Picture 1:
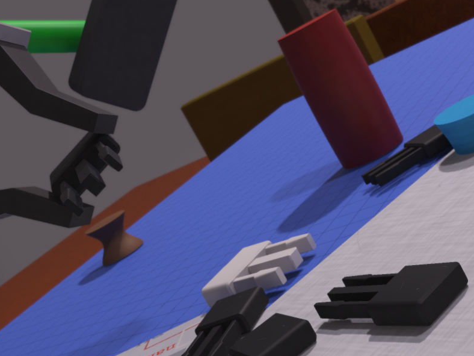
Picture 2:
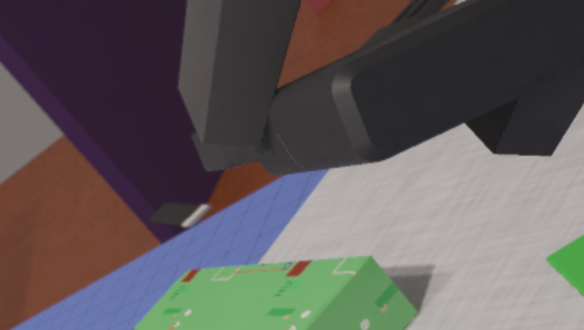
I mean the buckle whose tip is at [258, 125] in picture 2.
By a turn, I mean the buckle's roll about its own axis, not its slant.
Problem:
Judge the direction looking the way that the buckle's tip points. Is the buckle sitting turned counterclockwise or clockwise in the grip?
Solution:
Counterclockwise

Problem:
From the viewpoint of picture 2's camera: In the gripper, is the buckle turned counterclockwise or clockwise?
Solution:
Counterclockwise
